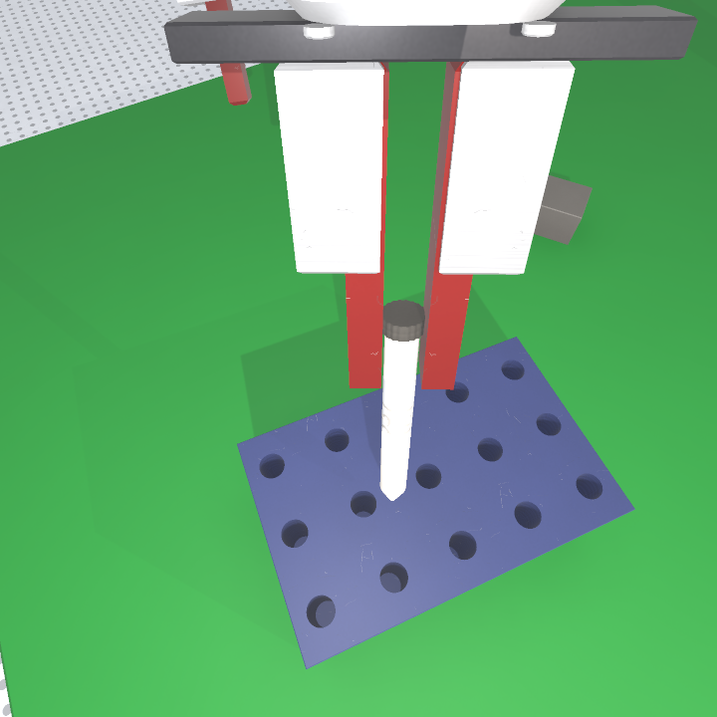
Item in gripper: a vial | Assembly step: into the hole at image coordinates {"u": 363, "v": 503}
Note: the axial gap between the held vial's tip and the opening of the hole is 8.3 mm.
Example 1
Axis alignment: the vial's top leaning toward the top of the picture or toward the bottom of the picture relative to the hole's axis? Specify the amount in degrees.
18.7 degrees up
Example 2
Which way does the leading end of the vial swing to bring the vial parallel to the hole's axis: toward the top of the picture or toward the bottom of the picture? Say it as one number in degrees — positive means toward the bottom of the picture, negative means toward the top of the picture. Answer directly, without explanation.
-18.7
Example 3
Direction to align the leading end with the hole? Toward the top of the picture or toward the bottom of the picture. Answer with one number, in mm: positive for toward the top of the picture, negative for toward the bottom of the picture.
-0.4
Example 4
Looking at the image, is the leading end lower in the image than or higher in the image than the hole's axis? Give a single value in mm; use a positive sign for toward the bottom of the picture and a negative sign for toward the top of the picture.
-0.4
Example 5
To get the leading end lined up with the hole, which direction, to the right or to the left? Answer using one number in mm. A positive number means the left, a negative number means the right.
11.4
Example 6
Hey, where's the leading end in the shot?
(392, 498)
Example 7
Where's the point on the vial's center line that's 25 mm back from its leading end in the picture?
(394, 459)
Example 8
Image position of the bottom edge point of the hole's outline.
(363, 517)
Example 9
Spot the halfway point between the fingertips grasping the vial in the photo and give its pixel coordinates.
(400, 376)
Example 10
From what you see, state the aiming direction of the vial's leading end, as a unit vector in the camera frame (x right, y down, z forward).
[0.01, 0.75, 0.67]
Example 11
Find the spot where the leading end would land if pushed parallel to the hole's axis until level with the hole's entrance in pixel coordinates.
(391, 502)
